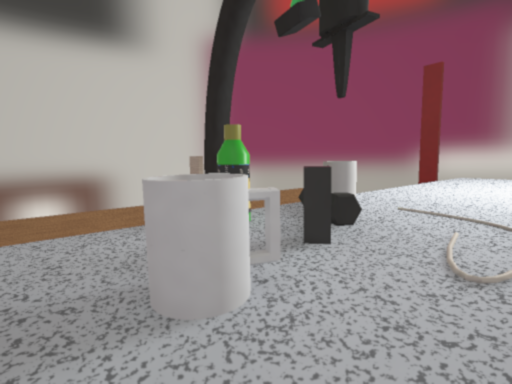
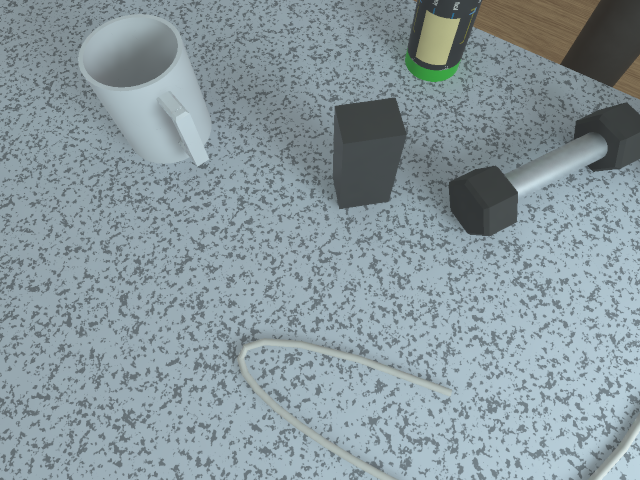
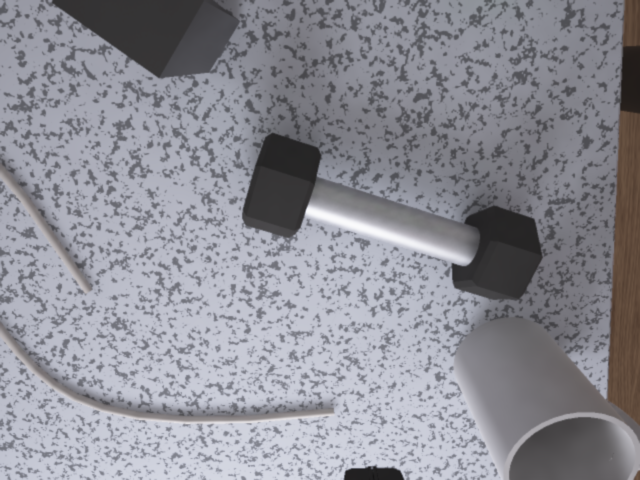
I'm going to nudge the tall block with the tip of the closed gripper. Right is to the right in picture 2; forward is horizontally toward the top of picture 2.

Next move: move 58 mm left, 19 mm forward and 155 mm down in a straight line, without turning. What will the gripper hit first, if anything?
Nothing
